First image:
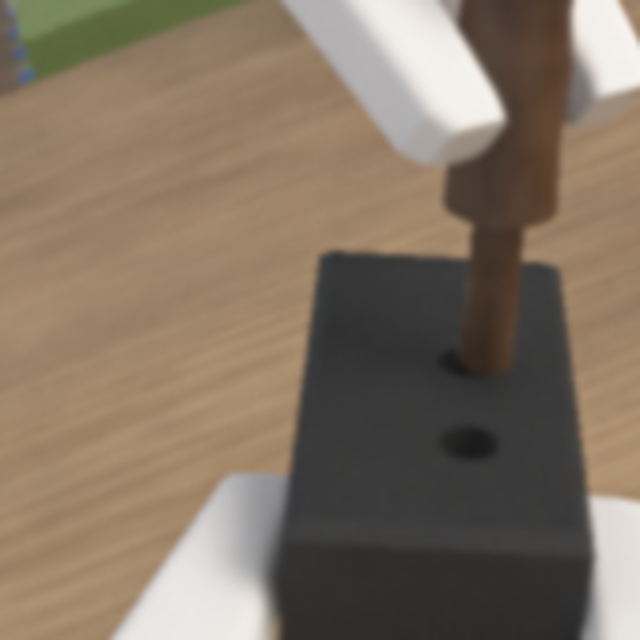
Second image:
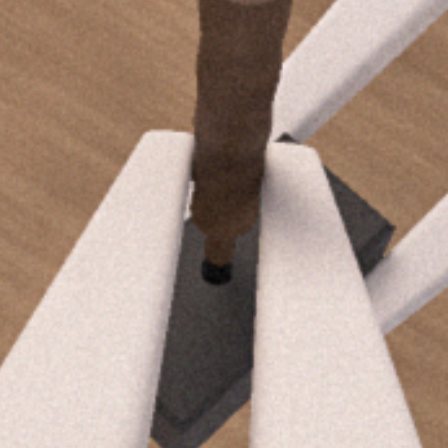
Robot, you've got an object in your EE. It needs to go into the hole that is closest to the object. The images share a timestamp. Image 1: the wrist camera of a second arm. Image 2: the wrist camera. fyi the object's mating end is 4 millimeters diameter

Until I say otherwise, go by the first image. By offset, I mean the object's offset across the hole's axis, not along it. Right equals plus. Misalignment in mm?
1.4 mm

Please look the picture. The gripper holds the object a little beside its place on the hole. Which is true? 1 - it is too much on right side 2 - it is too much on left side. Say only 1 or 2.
1

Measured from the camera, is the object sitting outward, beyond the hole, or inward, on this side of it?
Inward

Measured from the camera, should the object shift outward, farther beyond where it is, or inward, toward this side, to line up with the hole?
Outward

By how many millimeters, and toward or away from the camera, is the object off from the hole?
1.7 mm toward the camera.
